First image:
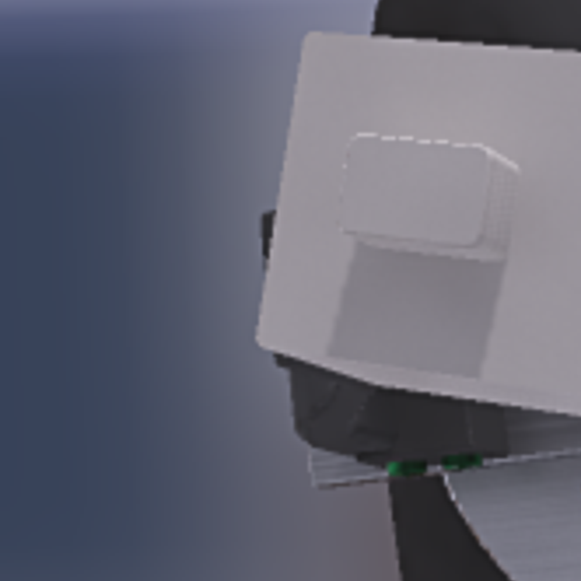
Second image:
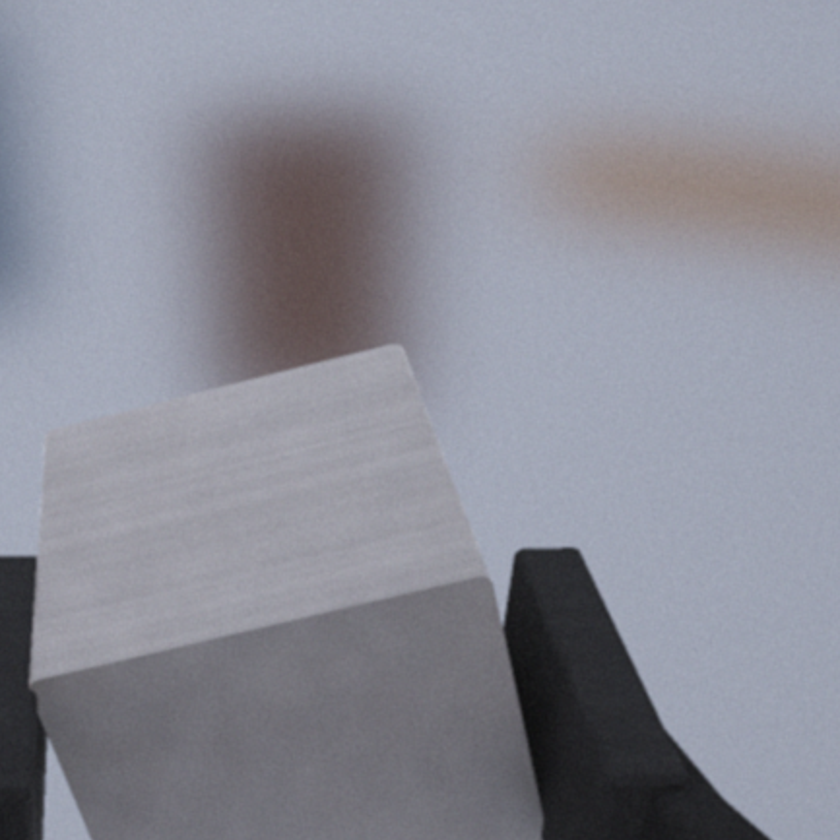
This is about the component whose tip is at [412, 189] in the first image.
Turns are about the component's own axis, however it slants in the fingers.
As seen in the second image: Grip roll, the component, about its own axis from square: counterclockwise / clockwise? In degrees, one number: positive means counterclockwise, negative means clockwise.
16

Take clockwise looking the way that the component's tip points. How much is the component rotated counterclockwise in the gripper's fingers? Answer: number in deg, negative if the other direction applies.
16

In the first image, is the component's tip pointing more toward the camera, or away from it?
Toward
